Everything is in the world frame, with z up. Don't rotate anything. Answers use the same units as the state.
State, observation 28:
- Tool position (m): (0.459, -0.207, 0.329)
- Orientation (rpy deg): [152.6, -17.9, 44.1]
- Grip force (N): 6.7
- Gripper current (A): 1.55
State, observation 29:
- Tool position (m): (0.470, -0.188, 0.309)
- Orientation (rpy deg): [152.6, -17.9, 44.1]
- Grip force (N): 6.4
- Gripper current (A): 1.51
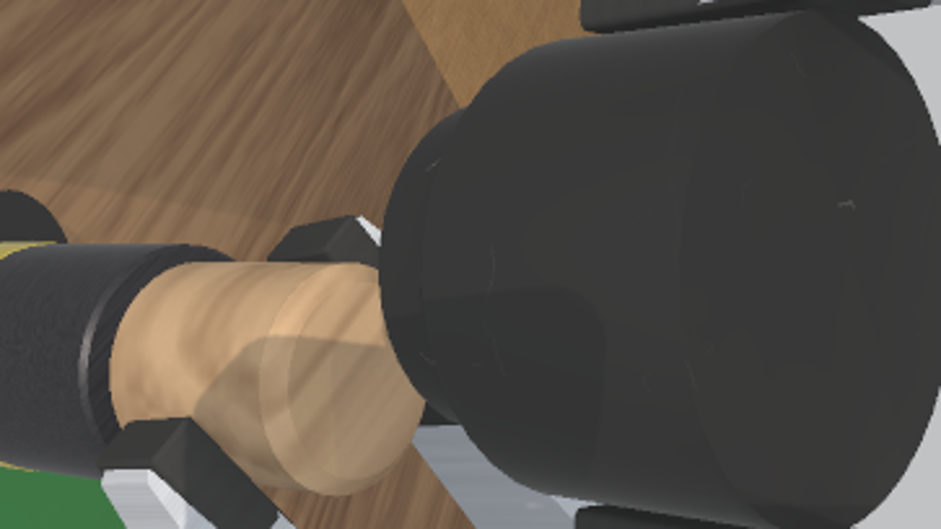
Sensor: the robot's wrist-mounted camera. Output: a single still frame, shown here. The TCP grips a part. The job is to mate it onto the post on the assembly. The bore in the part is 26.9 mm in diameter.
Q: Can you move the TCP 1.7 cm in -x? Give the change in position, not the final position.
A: (-0.017, 0.000, 0.000)

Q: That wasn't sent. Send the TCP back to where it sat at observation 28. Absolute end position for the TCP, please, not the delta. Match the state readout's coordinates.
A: (0.459, -0.207, 0.329)
